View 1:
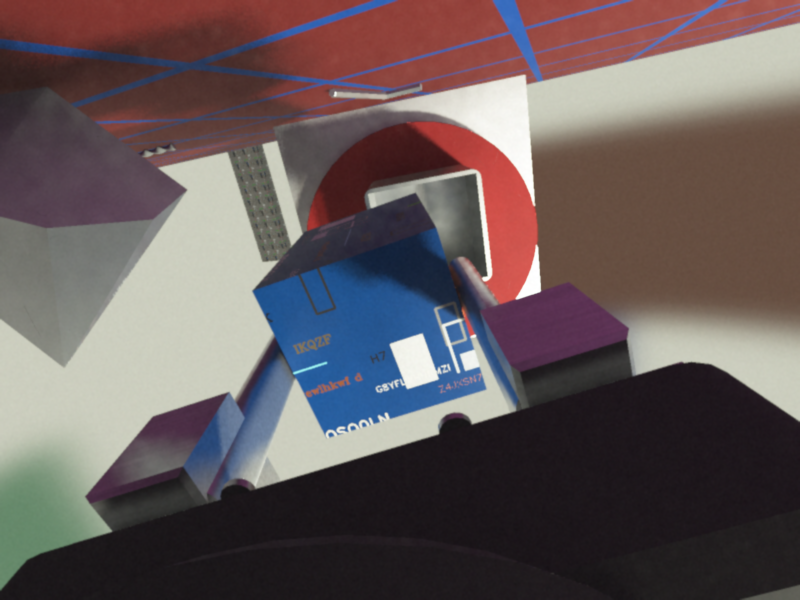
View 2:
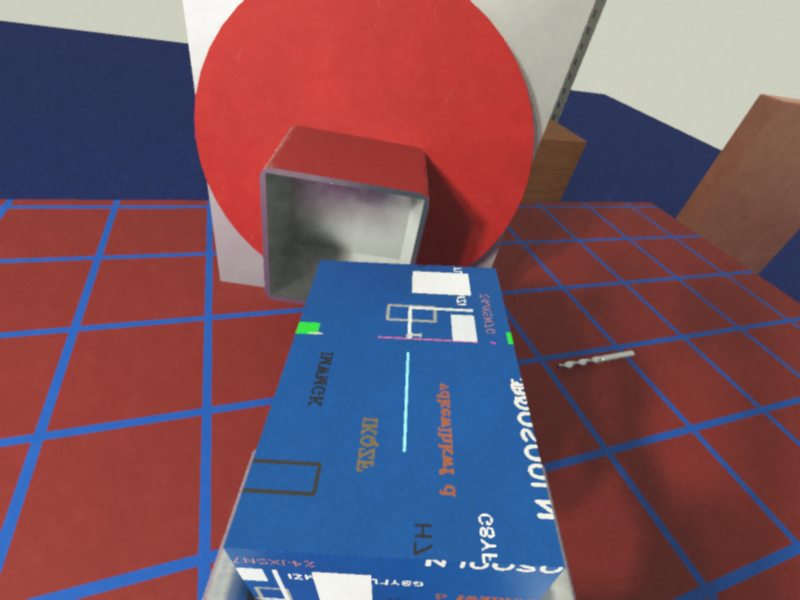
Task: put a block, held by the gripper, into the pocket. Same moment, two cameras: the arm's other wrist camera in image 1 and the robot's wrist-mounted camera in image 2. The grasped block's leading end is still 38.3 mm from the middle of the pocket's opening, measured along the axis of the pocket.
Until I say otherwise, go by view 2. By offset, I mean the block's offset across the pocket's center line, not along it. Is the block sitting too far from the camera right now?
Yes

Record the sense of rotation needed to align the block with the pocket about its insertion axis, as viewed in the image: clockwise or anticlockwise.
clockwise

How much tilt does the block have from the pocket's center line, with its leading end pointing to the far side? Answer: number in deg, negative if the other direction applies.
0
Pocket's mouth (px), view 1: (430, 236)
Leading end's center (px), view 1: (379, 266)
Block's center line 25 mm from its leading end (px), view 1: (378, 283)
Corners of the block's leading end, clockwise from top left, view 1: (304, 231), (415, 192), (449, 298), (347, 331)
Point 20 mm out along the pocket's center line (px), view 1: (433, 245)
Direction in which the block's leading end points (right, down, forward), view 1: [-0.03, -0.36, 0.93]
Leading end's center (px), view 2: (404, 327)
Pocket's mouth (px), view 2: (340, 252)
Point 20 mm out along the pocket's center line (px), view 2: (333, 282)
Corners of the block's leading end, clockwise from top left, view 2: (320, 259), (495, 268), (471, 381), (333, 374)
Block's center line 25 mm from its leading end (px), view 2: (401, 387)
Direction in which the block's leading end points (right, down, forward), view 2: [0.04, -0.64, 0.77]
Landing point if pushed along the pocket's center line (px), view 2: (405, 261)
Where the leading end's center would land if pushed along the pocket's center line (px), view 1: (382, 246)
